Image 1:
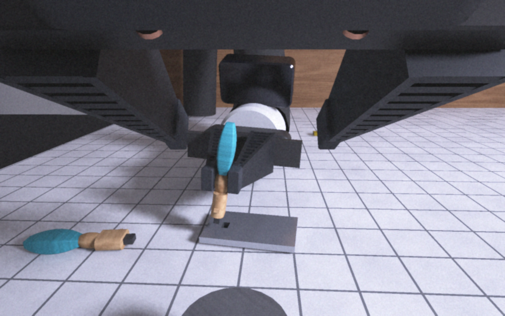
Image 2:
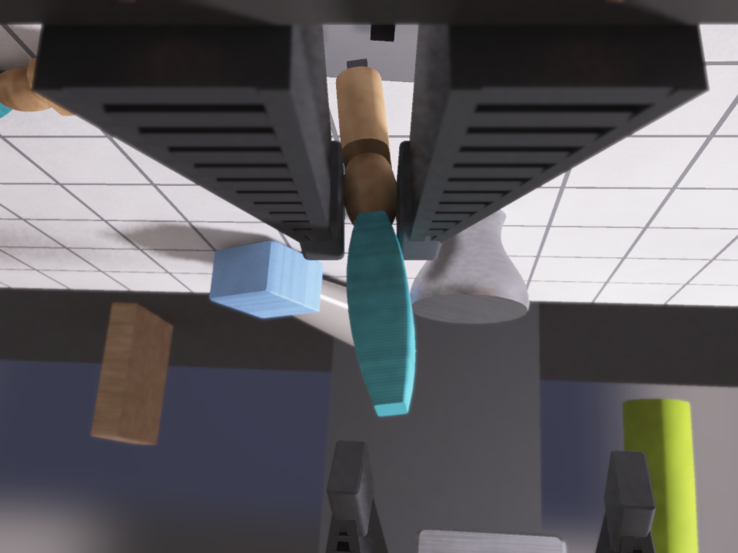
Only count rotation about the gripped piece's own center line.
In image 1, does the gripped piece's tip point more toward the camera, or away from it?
away
